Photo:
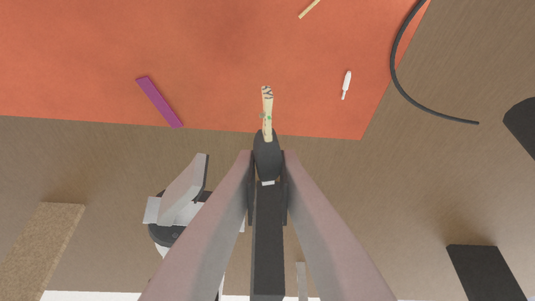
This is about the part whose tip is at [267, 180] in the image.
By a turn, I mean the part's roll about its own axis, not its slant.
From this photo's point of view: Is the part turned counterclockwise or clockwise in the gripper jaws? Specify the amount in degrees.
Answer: 10° counterclockwise

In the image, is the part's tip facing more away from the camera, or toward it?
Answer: Away

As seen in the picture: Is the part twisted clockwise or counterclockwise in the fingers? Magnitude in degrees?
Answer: 10° counterclockwise
